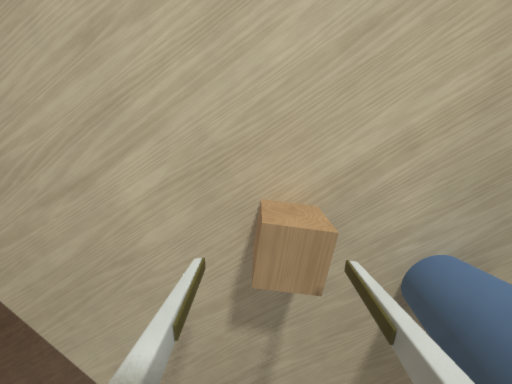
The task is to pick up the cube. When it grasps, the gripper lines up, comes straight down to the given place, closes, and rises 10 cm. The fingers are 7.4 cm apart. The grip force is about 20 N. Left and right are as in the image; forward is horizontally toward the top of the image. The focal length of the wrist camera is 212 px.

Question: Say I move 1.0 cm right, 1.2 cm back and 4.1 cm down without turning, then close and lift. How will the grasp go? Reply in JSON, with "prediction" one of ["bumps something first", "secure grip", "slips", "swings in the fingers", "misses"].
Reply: {"prediction": "secure grip"}

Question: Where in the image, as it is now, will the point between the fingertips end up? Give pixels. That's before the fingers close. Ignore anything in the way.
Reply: (283, 243)

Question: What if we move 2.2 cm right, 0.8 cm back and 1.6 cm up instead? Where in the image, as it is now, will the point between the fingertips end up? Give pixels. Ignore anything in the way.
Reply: (323, 298)

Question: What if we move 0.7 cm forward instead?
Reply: (275, 252)
